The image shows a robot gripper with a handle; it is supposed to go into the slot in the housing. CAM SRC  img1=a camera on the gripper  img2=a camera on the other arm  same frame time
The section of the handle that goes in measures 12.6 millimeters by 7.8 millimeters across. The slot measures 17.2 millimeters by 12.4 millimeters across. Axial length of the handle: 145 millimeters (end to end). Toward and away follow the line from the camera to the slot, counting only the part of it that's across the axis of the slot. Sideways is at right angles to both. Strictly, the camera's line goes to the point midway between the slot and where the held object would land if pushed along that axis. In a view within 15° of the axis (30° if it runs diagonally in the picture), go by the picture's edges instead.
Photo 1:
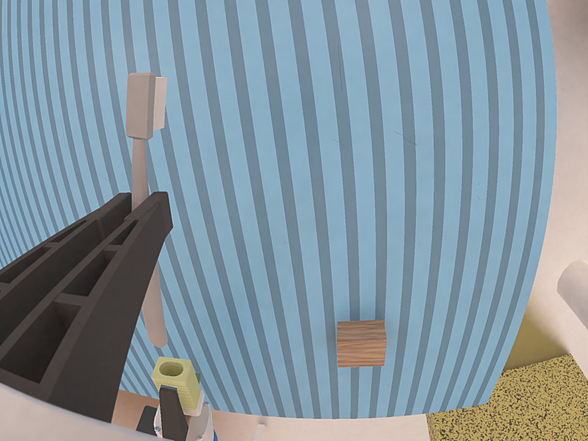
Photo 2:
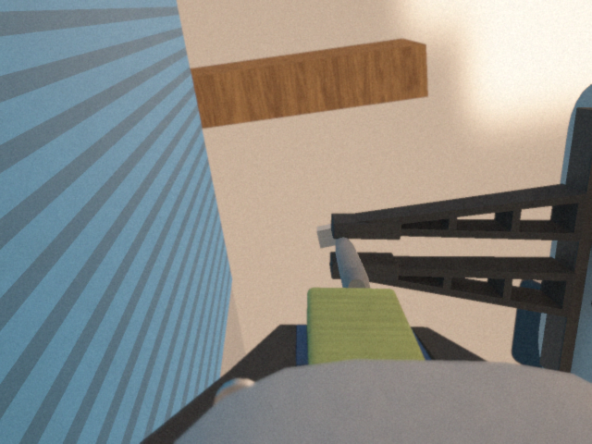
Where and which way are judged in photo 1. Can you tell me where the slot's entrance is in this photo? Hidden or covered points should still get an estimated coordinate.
[171, 368]

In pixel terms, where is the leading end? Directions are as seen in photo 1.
[158, 344]

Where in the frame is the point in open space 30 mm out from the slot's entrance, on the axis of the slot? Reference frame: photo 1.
[159, 338]

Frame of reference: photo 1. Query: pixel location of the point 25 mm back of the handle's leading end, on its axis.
[153, 314]

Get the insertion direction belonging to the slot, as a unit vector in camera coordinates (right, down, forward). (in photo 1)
[0.00, 0.91, 0.41]

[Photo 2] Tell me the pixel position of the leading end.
[357, 292]

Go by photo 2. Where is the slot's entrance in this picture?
[349, 338]

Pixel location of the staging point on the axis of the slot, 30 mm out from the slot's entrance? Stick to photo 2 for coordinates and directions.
[340, 288]

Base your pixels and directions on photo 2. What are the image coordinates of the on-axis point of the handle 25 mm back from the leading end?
[352, 274]

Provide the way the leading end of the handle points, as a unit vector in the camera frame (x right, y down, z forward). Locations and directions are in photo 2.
[-0.04, 0.11, -0.99]

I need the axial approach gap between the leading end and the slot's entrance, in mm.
30.3

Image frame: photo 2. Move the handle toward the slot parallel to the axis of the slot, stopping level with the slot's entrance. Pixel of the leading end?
[371, 343]

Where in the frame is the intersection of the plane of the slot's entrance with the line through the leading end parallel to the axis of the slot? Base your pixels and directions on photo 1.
[170, 374]

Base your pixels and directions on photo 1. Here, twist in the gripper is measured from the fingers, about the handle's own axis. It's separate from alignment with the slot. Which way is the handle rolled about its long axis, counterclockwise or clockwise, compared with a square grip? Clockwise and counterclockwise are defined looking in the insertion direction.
Clockwise

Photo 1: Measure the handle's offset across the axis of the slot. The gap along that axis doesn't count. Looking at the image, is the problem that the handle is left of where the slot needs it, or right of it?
It's left of it.

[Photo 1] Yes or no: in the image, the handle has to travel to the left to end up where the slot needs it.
No

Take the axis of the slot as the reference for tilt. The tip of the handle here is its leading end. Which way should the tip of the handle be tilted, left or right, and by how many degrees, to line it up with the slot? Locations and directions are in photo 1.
Right, 6.2 degrees

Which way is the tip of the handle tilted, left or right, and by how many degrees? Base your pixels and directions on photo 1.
Left, 6.2 degrees

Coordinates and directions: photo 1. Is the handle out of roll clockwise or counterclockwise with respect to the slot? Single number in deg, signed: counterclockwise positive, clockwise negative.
-13.5

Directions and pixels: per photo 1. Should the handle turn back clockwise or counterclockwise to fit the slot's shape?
counterclockwise

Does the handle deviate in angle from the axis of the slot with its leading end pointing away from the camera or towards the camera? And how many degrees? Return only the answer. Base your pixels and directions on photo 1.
6.3° away

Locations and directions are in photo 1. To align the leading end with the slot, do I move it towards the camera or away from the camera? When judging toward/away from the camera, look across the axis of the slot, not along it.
Away

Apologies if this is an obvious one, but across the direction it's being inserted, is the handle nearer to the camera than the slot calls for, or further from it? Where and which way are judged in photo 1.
nearer

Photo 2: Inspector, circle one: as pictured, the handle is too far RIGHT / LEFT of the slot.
Right

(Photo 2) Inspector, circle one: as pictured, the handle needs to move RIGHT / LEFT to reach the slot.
Left
